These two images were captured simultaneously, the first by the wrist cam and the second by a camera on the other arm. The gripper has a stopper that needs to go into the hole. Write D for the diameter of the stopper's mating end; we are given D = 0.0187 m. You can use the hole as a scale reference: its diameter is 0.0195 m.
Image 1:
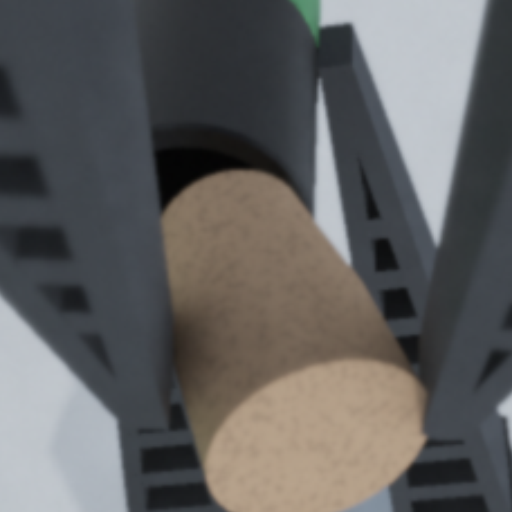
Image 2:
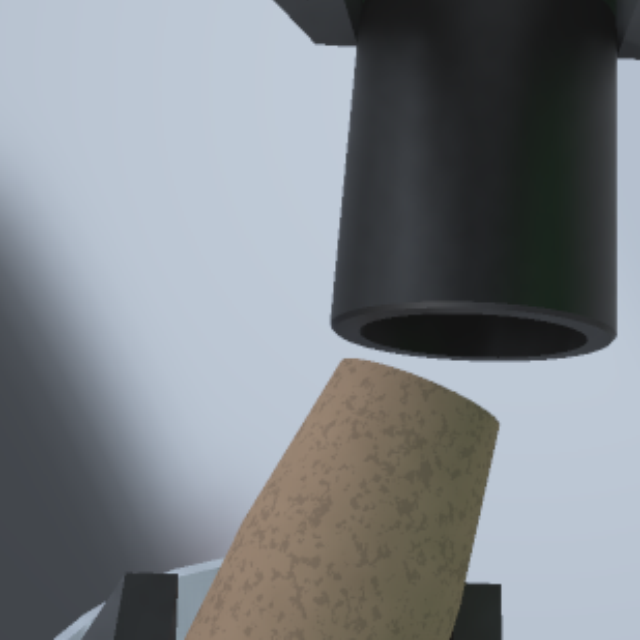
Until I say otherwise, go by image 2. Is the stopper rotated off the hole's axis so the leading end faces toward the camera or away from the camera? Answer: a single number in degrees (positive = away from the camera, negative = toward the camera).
3

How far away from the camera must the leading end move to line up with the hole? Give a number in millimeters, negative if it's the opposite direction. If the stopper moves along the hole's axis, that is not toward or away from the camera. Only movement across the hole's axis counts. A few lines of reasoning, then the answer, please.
Image 2: leading end at (419, 394), hole at (473, 337)
Image 1: leading end at (229, 233), hole at (194, 227)
Let g be the gap along the axis, d the offset away from image 2's camera, and s the offset to the right in image 2
s ≈ -4.4 mm
In image 2 it looks 5.0 mm out along the axis: 0.98 g + 0.18 d = 5.0
In image 1 it looks 0.1 mm out along the axis: 0.64 g - 0.74 d + 0.23 s = 0.1
Solving: g = 4.6 mm, d = 2.5 mm
Answer: -2.5

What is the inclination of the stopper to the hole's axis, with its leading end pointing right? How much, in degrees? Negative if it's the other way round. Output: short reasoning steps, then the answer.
Leading end at (419, 394)
10 mm back along its center line: (372, 510)
If it were straight, that would be at (411, 519)
The difference has a component of 39.1 px left
At about 12.25 px/mm, that's 39.1 / 12.25 = 3.2 mm
Its tail end leans asin(3.2 / 10) = 19° that way, so its leading end points right
Answer: 19
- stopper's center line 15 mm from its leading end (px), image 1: (274, 337)
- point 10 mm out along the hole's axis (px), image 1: (186, 293)
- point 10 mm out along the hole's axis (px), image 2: (468, 460)
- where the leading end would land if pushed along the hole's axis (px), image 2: (423, 340)
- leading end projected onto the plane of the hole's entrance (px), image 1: (232, 203)

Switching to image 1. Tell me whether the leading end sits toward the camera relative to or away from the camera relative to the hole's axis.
toward

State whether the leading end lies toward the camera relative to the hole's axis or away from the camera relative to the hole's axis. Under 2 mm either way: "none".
toward

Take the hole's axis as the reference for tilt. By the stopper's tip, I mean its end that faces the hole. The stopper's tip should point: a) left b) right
b

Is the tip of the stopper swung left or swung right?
It's swung left.
